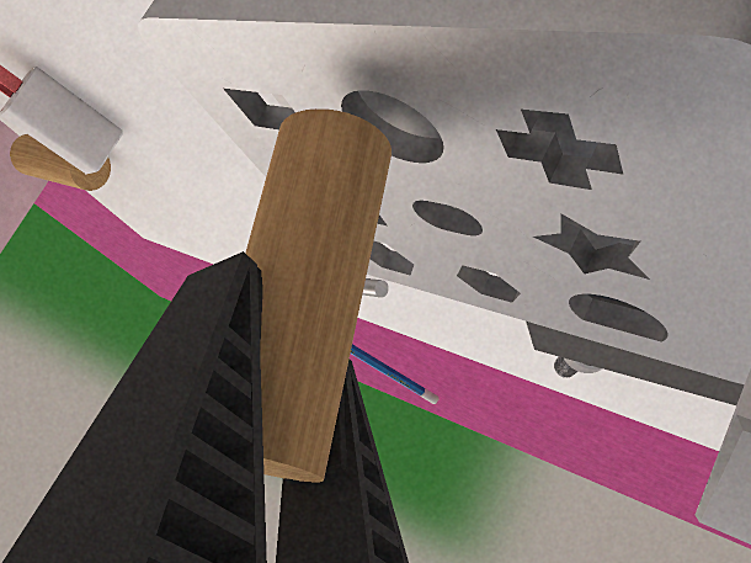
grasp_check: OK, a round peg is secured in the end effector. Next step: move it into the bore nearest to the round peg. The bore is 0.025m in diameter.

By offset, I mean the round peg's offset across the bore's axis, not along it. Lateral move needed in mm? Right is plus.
9 mm

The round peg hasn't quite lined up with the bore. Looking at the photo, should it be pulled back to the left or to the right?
It should be pulled back to the right.

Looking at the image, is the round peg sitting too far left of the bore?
Yes

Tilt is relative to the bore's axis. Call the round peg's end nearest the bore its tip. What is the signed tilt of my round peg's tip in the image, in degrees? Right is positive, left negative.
-14°

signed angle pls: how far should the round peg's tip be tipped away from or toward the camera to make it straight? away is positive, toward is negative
-9°

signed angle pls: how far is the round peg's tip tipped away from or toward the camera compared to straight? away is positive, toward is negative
+9°

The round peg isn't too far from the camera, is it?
No, it isn't.
